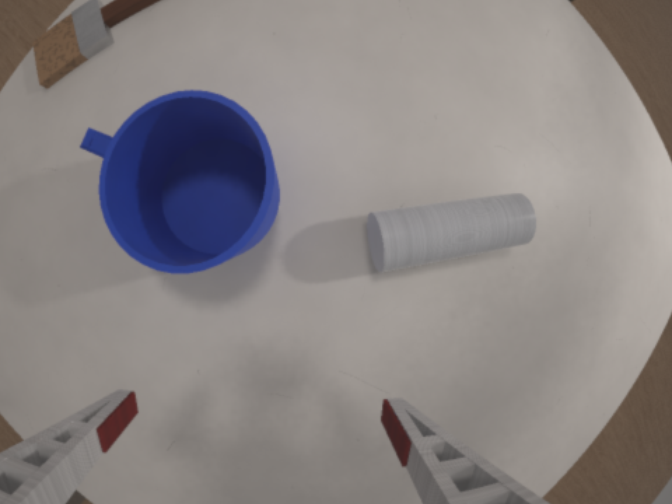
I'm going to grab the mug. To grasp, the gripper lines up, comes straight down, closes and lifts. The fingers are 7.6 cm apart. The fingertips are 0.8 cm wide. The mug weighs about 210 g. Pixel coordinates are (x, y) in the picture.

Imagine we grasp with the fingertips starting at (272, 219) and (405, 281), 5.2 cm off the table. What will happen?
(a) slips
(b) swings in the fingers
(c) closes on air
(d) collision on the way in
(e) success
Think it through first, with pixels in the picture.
Way in: a finger hits the mug at (265, 217).
Answer: d
